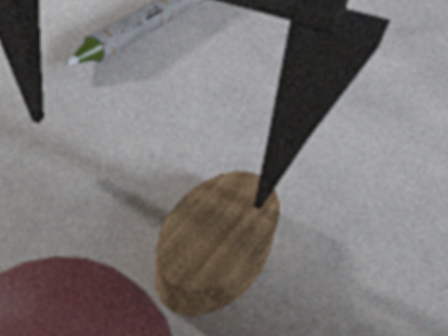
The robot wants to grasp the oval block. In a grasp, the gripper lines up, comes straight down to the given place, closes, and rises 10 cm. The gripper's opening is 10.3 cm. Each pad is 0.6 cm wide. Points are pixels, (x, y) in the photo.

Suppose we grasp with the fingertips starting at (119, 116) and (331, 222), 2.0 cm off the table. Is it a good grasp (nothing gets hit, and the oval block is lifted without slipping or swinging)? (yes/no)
no
